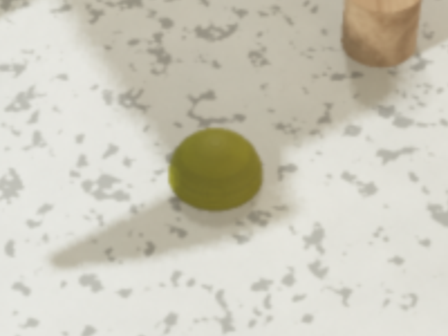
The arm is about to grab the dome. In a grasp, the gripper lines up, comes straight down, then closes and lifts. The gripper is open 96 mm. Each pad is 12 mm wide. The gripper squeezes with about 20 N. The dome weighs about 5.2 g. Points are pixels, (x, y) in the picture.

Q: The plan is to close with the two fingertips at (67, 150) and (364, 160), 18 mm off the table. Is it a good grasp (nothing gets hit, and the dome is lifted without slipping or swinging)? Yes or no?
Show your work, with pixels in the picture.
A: Way in: clear.
Between the pads: nothing. They close 2 mm short of it.
Answer: No
